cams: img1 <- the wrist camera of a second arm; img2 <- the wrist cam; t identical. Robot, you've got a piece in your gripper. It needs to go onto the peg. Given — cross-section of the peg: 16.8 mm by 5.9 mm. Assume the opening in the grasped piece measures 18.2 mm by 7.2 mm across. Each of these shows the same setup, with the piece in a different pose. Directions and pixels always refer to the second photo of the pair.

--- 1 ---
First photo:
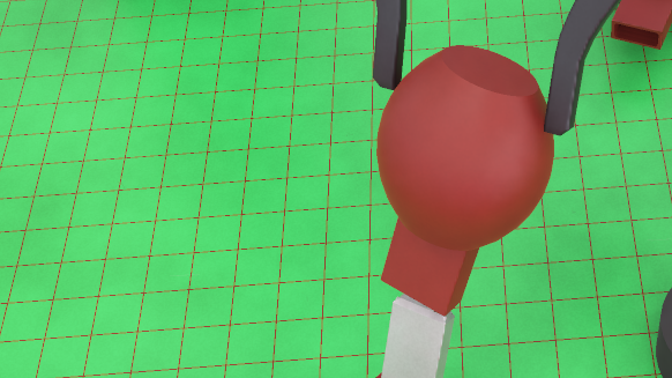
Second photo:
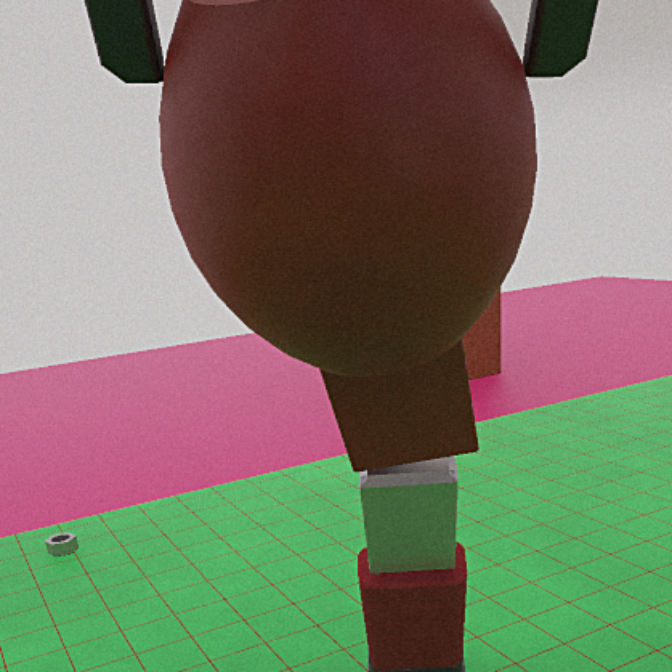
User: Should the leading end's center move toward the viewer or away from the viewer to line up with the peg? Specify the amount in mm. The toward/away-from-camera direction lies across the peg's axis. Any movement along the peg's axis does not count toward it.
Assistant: 1 mm toward
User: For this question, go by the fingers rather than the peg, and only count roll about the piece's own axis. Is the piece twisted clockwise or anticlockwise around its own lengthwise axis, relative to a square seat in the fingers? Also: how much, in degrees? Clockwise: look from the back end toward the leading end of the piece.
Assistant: 0.6 deg clockwise
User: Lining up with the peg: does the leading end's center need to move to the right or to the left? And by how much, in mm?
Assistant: 1 mm left
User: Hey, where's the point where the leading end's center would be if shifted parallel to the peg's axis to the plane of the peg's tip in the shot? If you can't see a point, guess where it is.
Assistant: (414, 460)
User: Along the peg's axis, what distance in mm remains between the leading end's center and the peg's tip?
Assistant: 4 mm

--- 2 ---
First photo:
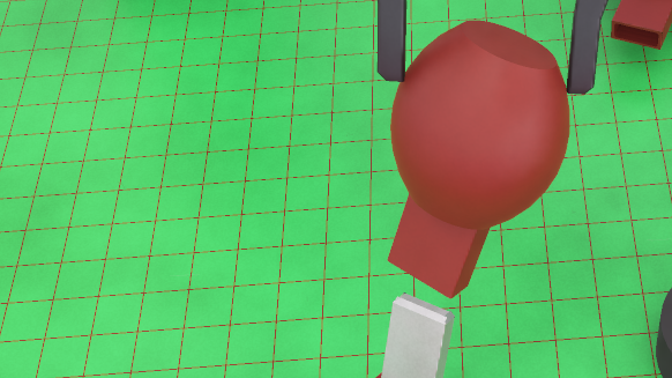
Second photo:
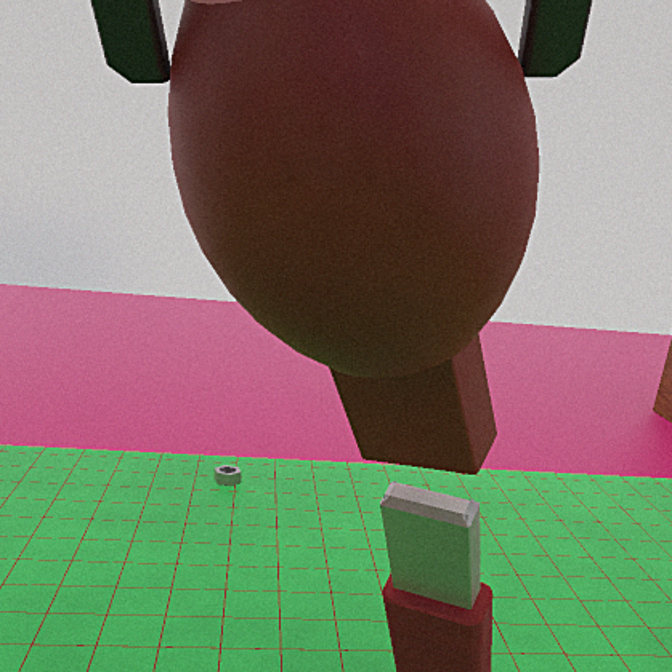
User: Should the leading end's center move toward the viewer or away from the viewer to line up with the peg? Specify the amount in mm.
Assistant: 2 mm toward
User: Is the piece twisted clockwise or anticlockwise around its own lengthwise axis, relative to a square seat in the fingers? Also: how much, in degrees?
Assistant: 27.3 deg clockwise
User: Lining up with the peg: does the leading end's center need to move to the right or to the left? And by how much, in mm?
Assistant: 1 mm left
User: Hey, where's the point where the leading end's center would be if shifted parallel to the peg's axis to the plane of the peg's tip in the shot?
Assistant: (431, 490)
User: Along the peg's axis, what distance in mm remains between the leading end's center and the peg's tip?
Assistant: 11 mm

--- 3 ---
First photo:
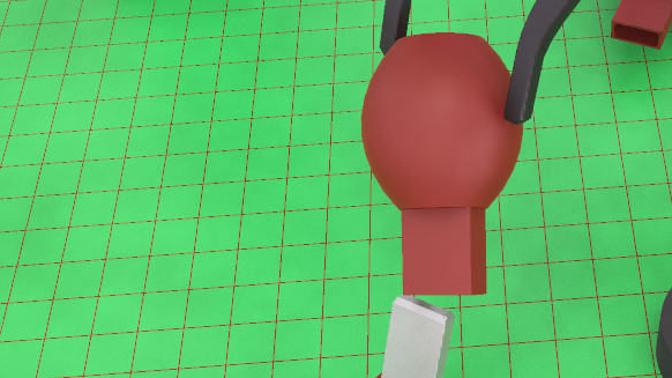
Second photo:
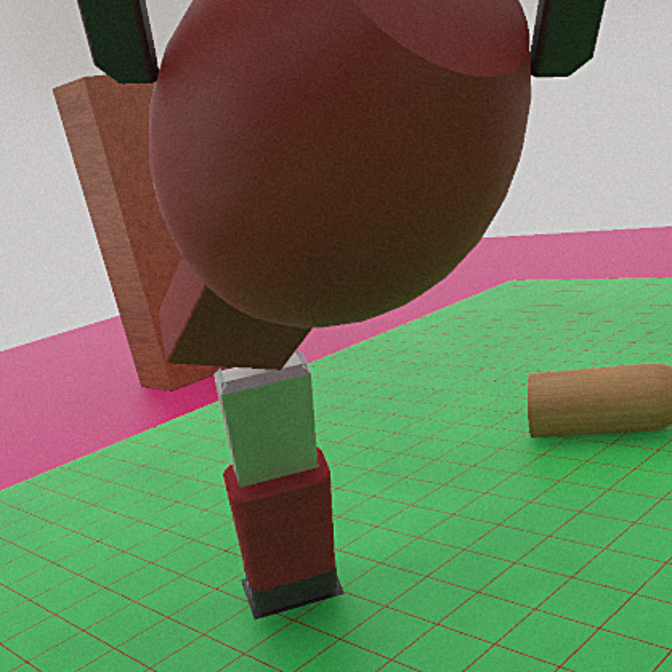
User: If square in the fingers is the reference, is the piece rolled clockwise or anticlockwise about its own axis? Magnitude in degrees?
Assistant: 11.3 deg anticlockwise
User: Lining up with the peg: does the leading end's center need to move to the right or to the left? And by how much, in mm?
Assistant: 6 mm right
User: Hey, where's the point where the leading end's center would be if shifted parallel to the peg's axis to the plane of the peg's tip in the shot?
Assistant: (227, 369)
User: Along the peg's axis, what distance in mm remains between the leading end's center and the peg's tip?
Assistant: 6 mm

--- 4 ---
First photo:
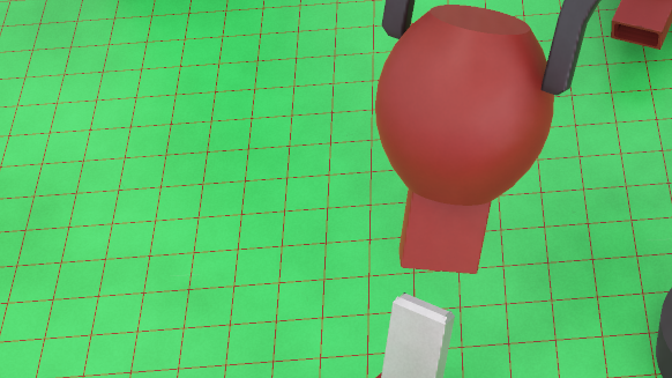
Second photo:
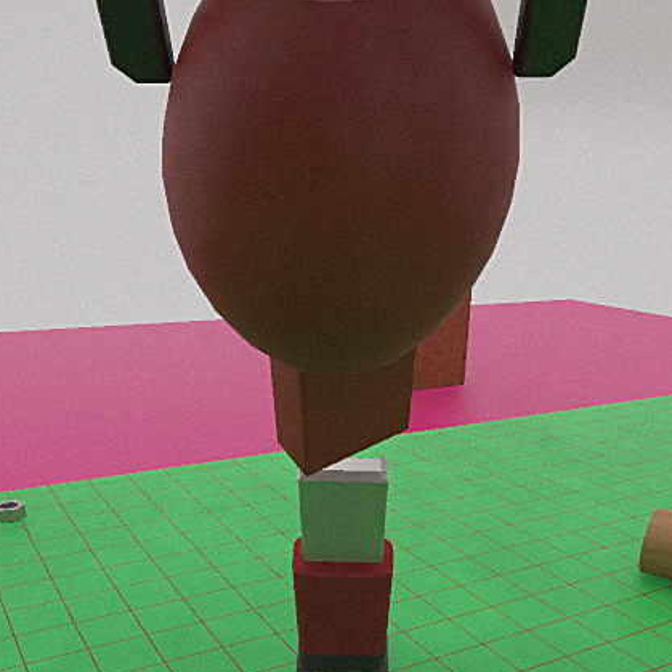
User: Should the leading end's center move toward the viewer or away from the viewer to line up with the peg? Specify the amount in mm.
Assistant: 4 mm away
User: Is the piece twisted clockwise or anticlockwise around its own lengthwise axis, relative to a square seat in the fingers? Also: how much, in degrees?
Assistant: 31.9 deg anticlockwise
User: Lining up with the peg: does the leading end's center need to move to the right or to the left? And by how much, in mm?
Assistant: 0 mm
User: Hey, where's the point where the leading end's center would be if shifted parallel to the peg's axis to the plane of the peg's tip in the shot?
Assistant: (343, 480)
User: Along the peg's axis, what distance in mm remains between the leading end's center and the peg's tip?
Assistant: 12 mm
